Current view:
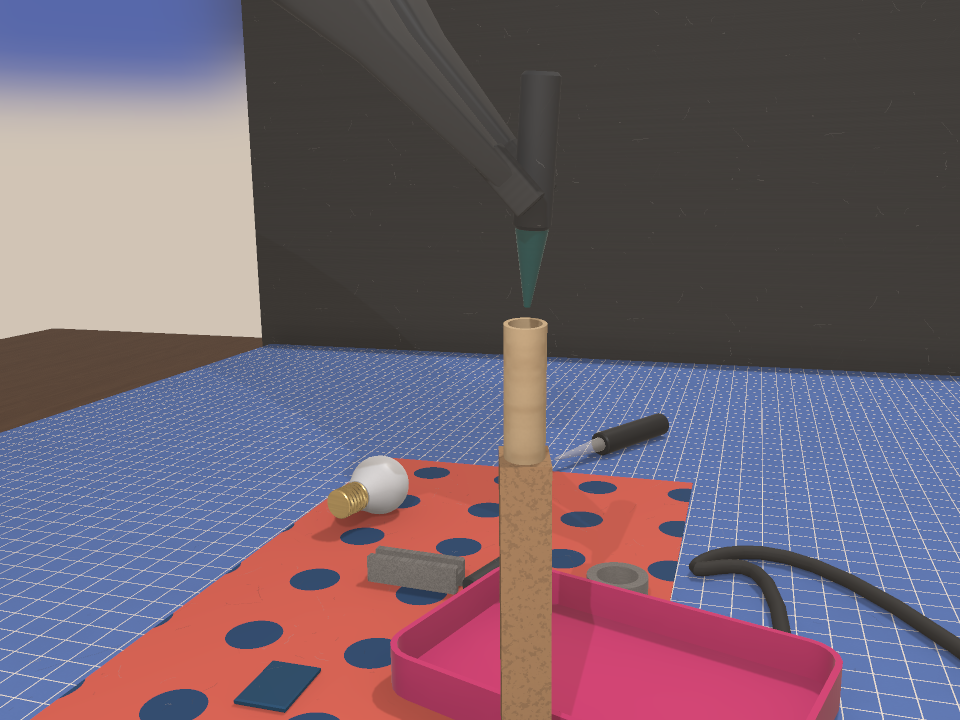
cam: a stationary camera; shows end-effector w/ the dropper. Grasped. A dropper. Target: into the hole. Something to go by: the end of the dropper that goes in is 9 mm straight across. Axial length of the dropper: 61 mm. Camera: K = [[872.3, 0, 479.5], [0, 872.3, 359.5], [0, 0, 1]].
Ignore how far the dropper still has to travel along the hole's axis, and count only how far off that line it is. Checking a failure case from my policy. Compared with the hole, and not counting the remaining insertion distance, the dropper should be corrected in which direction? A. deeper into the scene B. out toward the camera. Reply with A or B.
A
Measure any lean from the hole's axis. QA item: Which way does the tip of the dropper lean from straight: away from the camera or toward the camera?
The tip leans 2° toward the camera.
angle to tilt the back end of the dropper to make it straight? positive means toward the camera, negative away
+2°
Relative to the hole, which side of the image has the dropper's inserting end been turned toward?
Left
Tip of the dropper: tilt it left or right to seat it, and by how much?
Right by 3°
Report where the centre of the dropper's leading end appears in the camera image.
(527, 306)
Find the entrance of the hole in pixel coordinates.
(525, 323)
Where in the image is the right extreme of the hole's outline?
(542, 323)
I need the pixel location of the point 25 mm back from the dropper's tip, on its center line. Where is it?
(532, 215)
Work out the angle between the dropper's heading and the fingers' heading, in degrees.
45
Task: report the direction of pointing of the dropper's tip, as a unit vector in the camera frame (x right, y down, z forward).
[-0.04, 0.96, 0.28]
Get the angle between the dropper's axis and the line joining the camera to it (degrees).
77
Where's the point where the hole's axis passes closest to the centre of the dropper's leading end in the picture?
(525, 302)
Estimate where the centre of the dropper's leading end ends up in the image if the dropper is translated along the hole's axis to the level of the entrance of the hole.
(527, 328)
